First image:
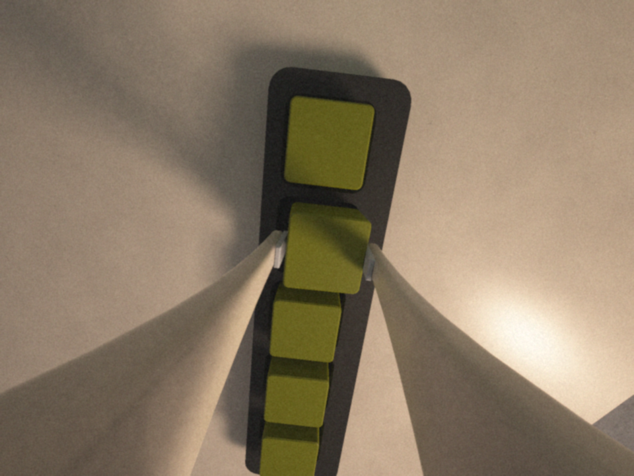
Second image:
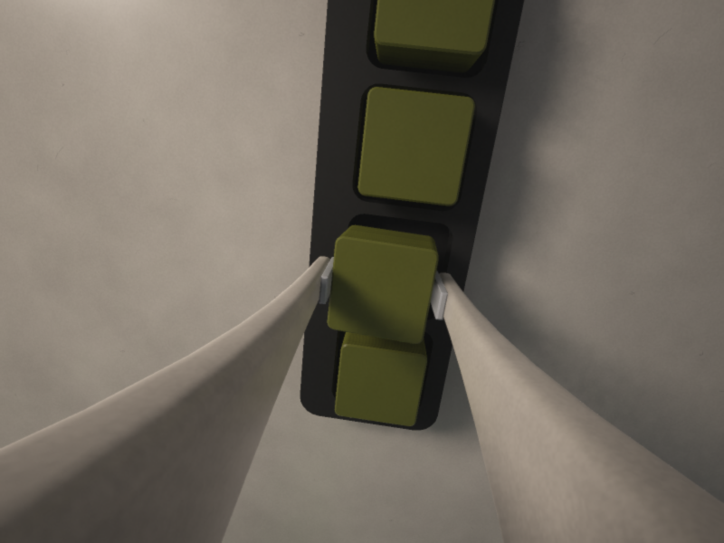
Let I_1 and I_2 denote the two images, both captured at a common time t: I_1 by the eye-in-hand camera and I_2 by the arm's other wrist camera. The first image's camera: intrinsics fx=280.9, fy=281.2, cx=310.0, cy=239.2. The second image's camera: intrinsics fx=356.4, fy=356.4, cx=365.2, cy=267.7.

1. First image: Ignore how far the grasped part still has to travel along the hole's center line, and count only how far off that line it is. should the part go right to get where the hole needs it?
no
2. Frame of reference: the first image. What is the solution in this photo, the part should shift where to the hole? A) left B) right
A
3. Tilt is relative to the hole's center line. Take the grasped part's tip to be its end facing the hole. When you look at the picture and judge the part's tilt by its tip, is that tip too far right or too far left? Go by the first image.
The tip is too far left.
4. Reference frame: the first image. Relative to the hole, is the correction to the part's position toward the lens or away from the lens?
Away from the lens
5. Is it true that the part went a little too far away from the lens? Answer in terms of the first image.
No
